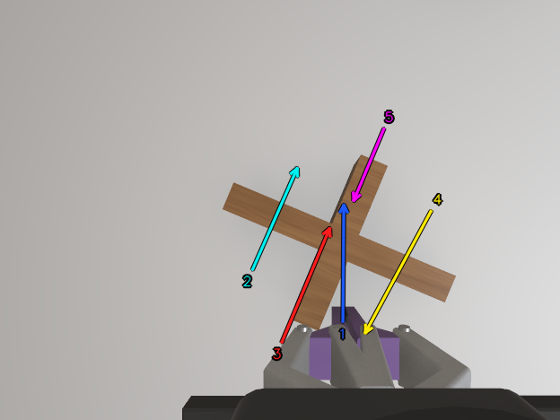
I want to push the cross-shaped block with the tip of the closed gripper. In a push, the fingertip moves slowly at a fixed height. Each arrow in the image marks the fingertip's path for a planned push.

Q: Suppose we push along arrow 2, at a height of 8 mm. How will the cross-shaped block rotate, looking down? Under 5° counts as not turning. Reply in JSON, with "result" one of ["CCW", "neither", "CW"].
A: {"result": "CW"}
